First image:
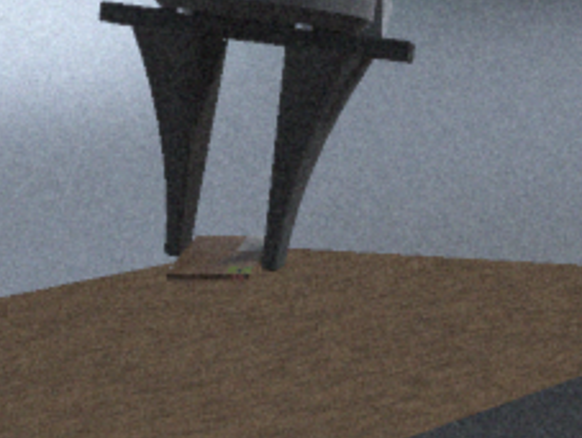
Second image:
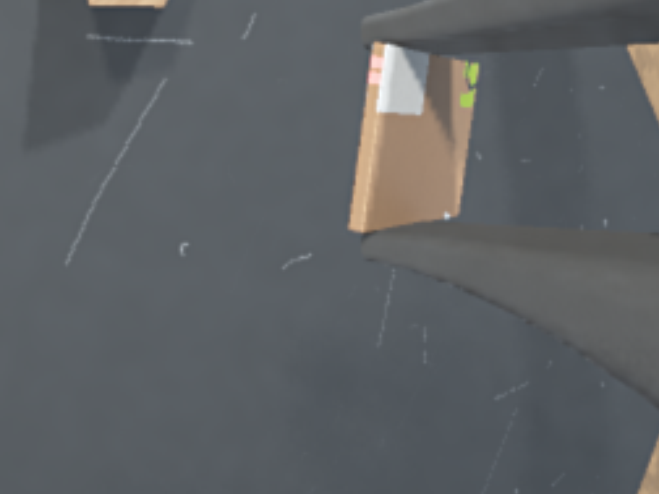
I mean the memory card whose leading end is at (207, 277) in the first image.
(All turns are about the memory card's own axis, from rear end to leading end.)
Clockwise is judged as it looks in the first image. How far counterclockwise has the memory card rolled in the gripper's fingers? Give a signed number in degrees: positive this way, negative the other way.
8
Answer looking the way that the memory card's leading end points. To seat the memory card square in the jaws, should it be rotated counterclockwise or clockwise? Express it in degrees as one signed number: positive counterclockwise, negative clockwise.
8
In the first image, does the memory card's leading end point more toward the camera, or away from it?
toward
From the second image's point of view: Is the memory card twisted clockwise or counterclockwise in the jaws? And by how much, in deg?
clockwise, 8°
